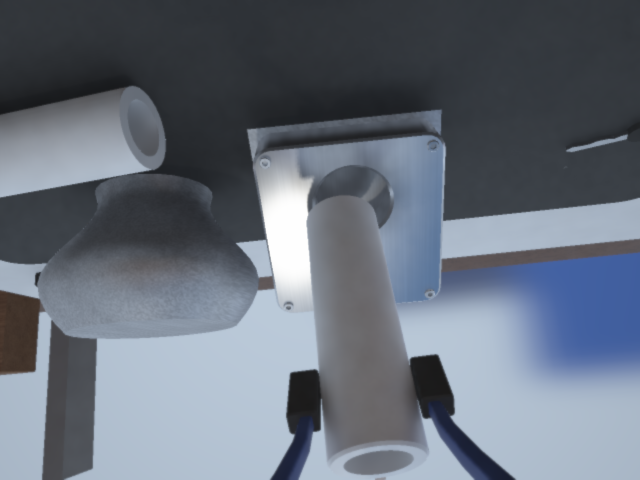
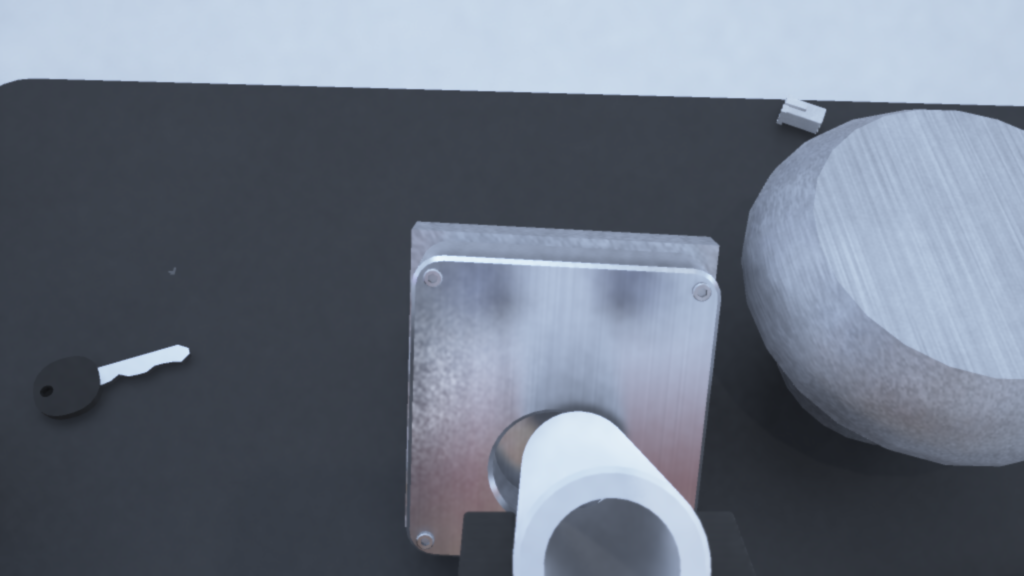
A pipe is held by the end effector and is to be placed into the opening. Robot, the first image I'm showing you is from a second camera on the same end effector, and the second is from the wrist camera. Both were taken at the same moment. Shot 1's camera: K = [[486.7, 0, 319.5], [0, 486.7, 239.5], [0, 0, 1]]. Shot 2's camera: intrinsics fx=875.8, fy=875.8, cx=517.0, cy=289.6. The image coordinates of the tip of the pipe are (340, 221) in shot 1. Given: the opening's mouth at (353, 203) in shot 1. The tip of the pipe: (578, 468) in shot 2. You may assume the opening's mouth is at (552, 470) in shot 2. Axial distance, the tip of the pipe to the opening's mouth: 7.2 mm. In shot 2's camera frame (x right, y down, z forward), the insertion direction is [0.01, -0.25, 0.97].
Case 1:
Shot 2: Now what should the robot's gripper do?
Swing the pipe's tail end 17.5° away from the viewer, pivoting on its tip. Shift the pipe 6.7 mm to the left and 3.3 mm away from the viewer. Then push it straight in.
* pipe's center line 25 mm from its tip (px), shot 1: (348, 267)
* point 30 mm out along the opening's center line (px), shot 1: (360, 238)
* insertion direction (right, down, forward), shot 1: [-0.03, -0.50, 0.86]
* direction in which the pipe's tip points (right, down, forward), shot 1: [-0.08, -0.73, 0.67]
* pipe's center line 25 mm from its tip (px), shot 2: (583, 484)
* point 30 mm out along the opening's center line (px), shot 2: (557, 527)
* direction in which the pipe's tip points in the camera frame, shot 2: [0.02, 0.05, 1.00]
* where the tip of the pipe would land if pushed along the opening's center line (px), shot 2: (576, 456)
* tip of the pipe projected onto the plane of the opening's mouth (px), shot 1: (339, 213)
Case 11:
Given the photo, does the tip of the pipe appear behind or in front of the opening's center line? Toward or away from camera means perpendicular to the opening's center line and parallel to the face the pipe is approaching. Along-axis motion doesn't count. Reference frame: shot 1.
behind
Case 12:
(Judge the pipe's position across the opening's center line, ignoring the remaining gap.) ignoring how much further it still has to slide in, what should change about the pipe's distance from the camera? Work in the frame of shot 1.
make it closer
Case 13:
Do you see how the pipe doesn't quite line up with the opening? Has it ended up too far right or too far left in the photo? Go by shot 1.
It's ended up too far left.
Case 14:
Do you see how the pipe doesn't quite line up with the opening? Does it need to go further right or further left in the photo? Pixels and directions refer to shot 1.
It needs to go further right.
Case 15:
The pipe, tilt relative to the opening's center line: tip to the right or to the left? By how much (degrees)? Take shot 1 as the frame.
left, 0.3°
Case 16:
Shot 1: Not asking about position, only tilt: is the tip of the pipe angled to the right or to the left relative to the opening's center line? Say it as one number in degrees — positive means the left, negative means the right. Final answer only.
0.3
